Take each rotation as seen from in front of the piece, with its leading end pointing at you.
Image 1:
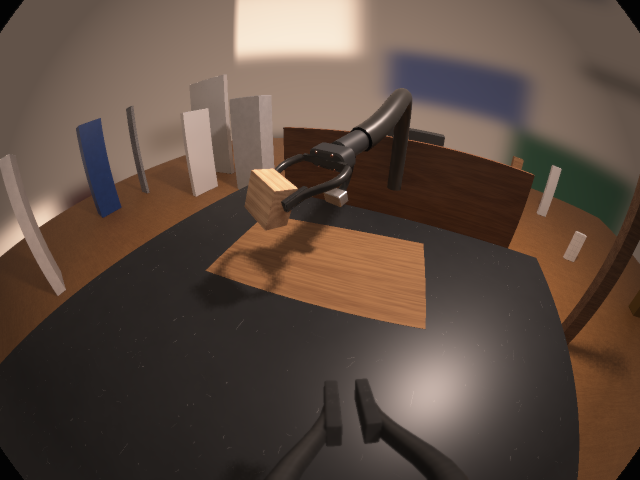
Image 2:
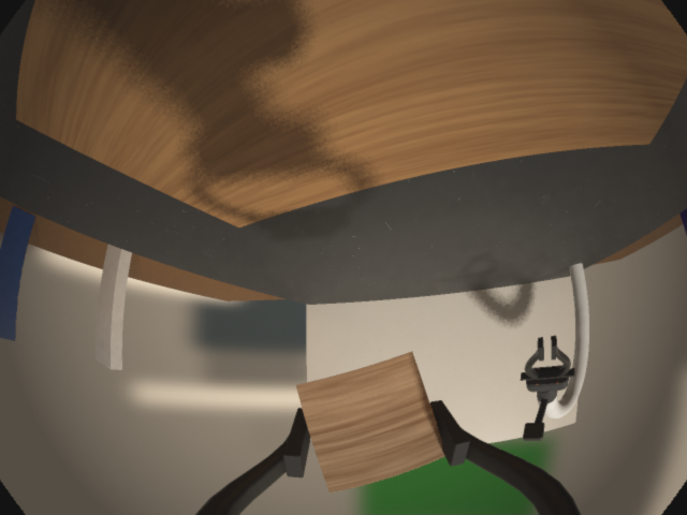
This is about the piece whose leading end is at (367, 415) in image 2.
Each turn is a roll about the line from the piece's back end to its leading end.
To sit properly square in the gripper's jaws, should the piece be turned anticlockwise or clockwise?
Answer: anticlockwise
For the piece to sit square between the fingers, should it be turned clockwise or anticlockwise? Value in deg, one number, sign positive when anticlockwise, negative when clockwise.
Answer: 14.9
